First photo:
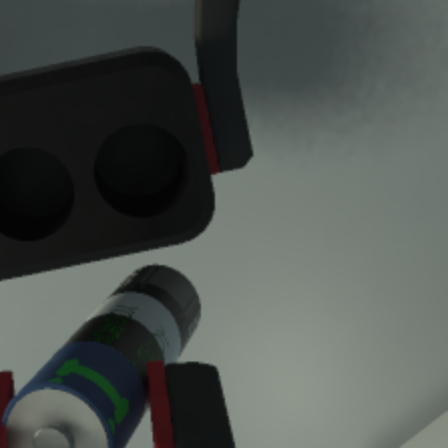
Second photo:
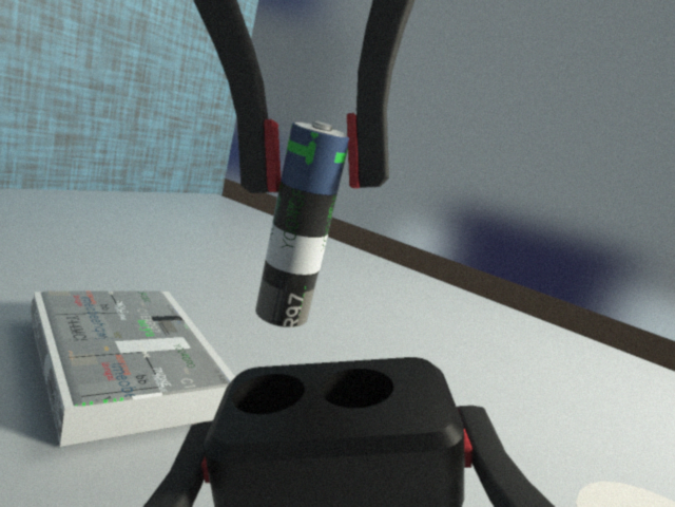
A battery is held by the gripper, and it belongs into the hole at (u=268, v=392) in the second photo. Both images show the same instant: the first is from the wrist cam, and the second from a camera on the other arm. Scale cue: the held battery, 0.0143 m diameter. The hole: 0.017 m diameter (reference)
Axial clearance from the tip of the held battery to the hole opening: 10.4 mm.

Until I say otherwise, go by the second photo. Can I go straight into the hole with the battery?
No. Swing the battery's back end 17 degrees left and 6 degrees farther from the camera, pivoting on its tip. Shift the battery 5.5 mm left and 20.4 mm closer to the camera. Then push it straight in.
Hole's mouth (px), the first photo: [141, 170]
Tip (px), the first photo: [159, 305]
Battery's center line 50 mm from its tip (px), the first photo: [56, 441]
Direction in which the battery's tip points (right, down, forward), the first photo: [0.31, -0.10, 0.95]
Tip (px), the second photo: [281, 314]
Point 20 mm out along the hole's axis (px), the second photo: [258, 313]
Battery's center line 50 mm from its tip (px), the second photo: [321, 129]
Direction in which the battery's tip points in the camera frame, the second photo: [-0.23, 0.92, 0.33]
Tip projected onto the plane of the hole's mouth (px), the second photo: [285, 349]
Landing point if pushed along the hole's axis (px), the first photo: [156, 286]
